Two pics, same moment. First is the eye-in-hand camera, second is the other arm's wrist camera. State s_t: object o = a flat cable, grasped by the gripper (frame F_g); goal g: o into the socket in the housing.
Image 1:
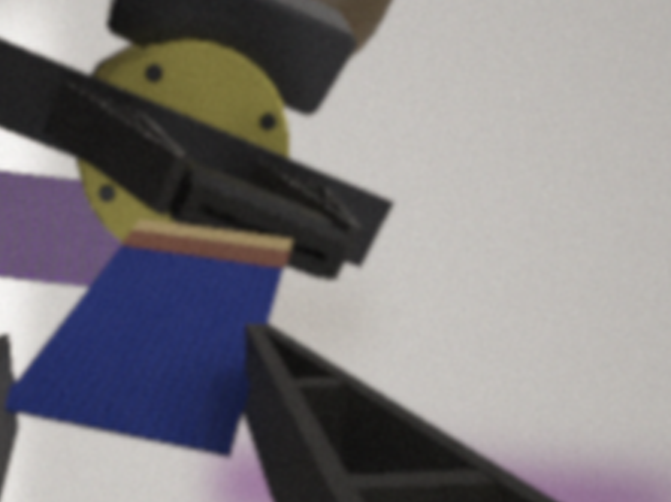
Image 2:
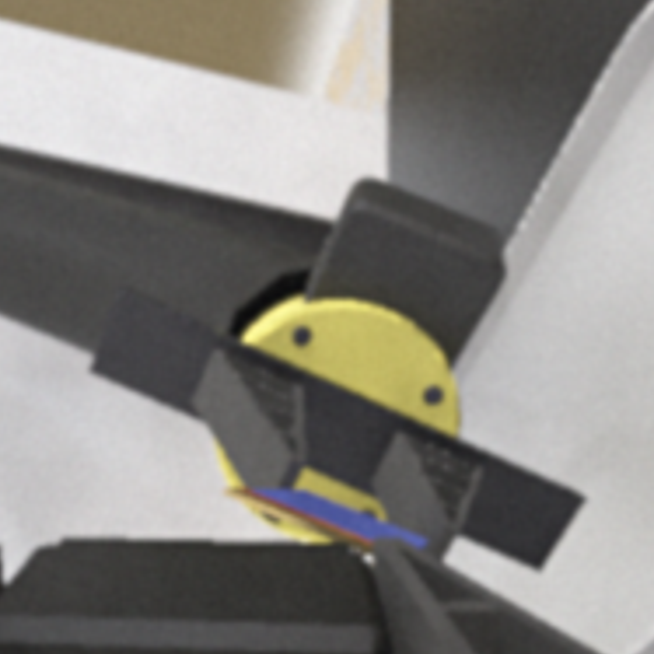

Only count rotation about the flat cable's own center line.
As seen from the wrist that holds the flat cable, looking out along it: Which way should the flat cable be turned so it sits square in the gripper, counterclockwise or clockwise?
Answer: Counterclockwise
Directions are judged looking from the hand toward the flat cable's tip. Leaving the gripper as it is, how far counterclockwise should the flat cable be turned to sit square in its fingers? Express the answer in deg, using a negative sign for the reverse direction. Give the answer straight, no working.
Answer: 3
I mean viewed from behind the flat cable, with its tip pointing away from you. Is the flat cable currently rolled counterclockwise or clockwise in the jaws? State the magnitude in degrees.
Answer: 3° clockwise
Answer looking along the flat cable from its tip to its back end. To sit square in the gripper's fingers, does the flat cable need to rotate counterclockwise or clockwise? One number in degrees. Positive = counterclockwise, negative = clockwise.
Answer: -3
